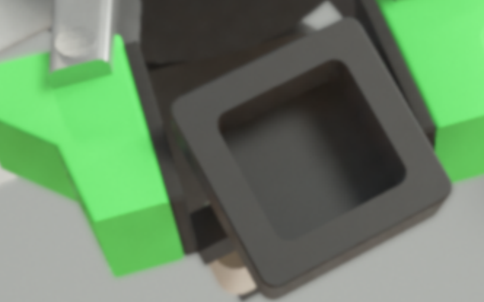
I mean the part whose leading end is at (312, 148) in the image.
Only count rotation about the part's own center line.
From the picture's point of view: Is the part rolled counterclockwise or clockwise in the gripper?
Counterclockwise
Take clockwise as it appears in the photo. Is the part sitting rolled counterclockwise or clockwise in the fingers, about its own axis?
Counterclockwise
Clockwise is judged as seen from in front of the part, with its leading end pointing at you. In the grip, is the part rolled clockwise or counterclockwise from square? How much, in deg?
Counterclockwise, 12°
